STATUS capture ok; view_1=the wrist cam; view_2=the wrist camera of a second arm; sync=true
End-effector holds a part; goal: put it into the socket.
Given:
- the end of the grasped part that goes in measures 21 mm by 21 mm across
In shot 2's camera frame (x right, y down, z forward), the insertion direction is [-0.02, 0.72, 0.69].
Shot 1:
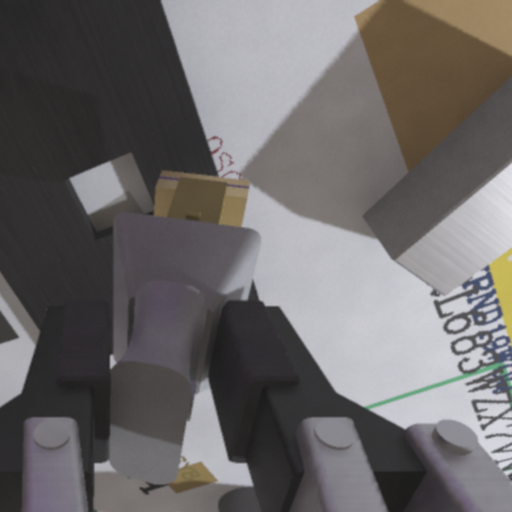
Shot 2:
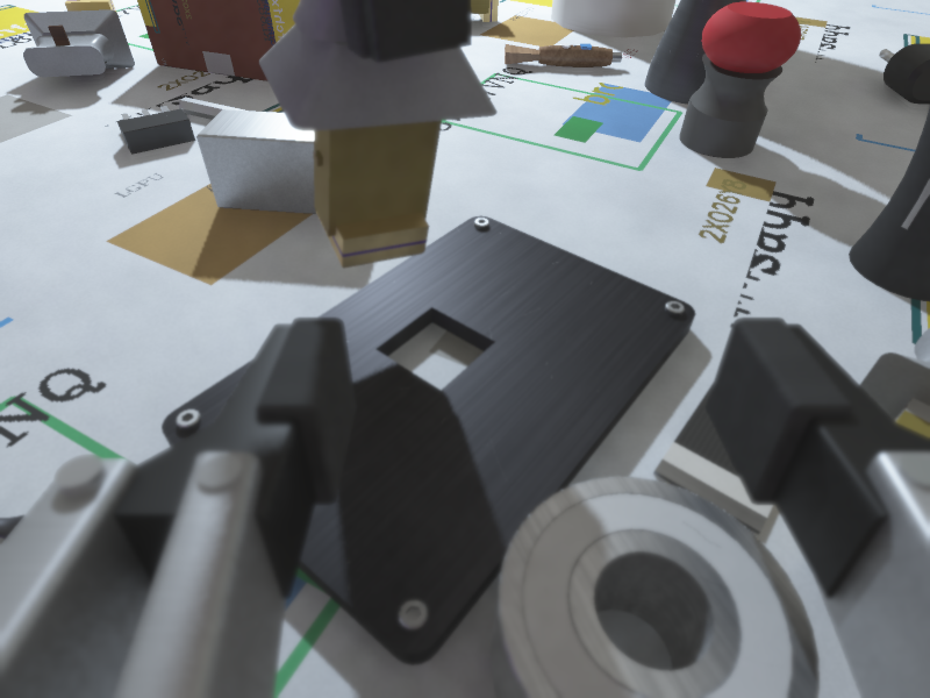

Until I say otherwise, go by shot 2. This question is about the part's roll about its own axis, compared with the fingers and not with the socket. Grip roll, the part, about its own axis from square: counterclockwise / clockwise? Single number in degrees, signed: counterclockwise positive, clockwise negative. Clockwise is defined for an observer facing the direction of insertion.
+1
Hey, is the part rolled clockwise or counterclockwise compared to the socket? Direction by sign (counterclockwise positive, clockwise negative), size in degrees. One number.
-25
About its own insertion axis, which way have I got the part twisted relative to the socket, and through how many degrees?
Clockwise, through 25 degrees.
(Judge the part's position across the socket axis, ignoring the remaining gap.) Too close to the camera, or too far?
Too far.
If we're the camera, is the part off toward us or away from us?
away from us
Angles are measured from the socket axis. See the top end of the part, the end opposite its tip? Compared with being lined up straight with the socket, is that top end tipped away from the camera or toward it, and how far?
Toward the camera, 8 degrees.
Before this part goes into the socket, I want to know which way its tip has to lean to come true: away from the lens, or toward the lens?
Toward the lens
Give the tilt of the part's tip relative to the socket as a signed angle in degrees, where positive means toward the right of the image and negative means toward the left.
-8°
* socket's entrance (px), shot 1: (112, 199)
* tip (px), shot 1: (200, 211)
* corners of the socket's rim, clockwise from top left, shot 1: (64, 180), (131, 152), (158, 216), (95, 240)
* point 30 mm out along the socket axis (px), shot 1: (103, 250)
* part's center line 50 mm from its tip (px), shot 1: (166, 348)
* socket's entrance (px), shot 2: (436, 345)
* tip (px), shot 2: (369, 234)
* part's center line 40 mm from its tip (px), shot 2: (381, 78)
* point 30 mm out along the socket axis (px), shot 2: (434, 244)
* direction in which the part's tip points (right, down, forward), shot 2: [-0.18, 0.62, 0.76]
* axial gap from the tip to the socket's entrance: 0.0205 m
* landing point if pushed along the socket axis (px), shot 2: (376, 298)
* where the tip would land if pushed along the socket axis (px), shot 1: (196, 179)
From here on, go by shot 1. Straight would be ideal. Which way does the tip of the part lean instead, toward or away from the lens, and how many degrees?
Toward the lens, 5°
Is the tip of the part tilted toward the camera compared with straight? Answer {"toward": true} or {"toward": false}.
{"toward": true}
